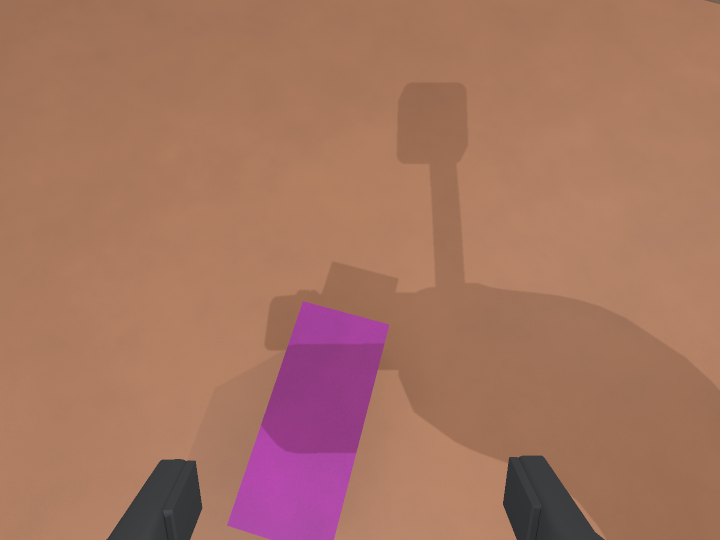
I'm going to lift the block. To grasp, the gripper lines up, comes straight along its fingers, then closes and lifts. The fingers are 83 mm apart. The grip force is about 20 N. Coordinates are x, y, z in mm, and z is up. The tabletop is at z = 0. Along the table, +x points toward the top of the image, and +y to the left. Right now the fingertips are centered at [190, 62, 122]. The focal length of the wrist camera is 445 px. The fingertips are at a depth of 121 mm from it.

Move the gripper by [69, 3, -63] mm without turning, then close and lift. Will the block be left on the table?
No

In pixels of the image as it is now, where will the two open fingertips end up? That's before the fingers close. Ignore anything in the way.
[257, 307] and [438, 306]

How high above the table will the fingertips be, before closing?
58 mm
